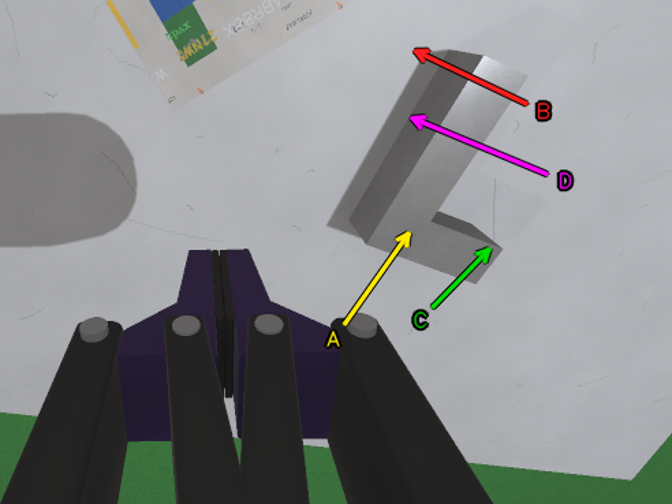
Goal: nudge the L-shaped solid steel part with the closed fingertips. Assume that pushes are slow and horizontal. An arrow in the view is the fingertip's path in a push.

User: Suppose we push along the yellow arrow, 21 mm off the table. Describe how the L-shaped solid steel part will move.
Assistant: It slides along with almost no turn.
